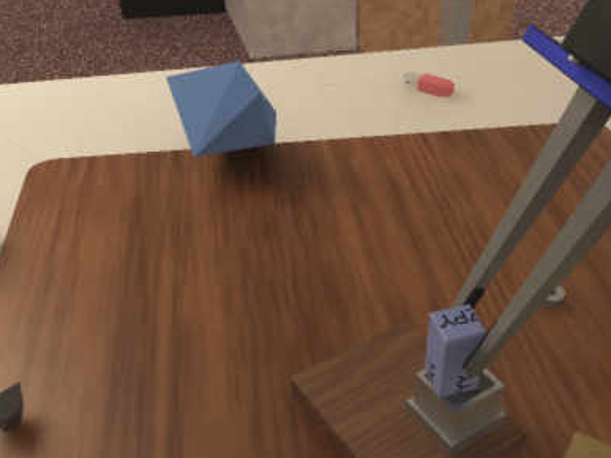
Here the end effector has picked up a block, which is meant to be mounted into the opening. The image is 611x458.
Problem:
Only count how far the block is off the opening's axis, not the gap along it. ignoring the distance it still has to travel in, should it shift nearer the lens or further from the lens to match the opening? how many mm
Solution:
further from the lens, 4 mm
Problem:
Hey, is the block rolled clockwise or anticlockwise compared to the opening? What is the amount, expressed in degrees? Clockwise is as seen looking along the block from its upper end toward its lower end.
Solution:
17° clockwise
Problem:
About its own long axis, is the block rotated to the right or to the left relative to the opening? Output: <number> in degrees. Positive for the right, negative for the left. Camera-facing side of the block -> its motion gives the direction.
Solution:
-17
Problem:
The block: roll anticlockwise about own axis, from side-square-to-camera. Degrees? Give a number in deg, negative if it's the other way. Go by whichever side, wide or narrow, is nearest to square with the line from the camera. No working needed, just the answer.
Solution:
28
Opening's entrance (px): (460, 379)
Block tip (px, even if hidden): (450, 379)
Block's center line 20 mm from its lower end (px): (455, 344)
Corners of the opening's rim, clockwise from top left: (423, 374), (463, 354), (496, 384), (456, 407)
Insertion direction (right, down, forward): [-0.06, 0.74, 0.67]
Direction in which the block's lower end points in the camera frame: [-0.06, 0.70, 0.71]
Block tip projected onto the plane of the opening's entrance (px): (449, 385)
